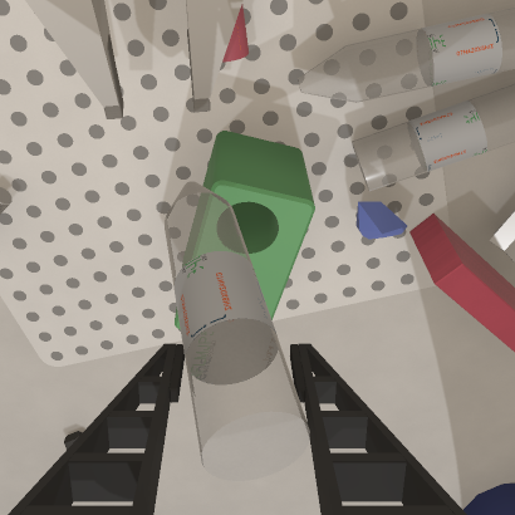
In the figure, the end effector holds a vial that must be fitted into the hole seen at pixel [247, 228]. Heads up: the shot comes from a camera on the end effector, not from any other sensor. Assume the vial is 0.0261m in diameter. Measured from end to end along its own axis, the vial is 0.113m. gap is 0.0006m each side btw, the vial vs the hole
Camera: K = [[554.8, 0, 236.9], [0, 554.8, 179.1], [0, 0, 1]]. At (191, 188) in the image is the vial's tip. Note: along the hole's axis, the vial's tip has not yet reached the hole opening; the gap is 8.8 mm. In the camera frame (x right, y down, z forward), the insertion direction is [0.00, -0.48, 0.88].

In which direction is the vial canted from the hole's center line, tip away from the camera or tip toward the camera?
Toward
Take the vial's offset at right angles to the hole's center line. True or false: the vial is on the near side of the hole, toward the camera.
True
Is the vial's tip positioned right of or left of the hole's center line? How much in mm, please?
Left, 24.3 mm
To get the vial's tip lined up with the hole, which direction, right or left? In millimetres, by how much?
Right, 24.3 mm
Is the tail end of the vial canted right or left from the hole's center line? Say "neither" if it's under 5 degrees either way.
Right
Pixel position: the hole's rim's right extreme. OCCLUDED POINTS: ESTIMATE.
(278, 230)
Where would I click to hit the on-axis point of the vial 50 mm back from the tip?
(212, 270)
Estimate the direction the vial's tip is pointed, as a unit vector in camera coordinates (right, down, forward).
[-0.20, -0.52, 0.83]
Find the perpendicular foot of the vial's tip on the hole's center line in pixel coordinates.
(247, 240)
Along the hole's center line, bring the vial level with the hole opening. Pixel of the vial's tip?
(192, 177)
